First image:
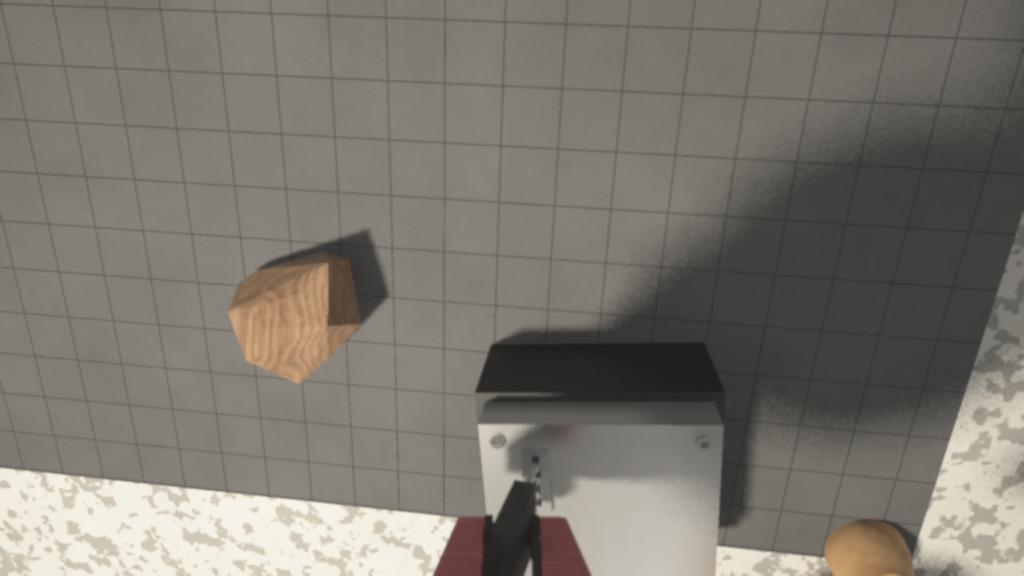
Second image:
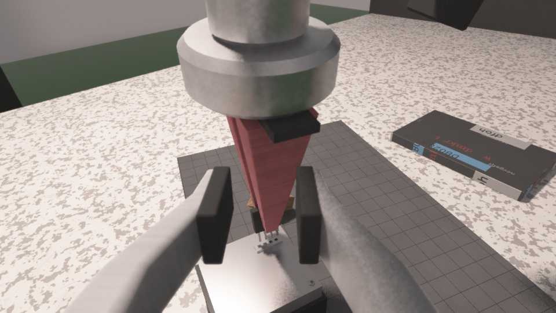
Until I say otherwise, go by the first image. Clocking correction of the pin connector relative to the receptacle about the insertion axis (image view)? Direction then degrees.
CCW 3.6 deg
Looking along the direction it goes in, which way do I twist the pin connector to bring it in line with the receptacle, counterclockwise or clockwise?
Twist it 3.6° counterclockwise.
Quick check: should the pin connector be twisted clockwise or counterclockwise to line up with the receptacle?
counterclockwise
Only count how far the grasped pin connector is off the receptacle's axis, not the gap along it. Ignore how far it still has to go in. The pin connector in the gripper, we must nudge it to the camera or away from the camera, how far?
Away from the camera, 1.2 mm.
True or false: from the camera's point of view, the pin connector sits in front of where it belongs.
True
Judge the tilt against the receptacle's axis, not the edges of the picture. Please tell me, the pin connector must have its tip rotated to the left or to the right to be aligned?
To the left.
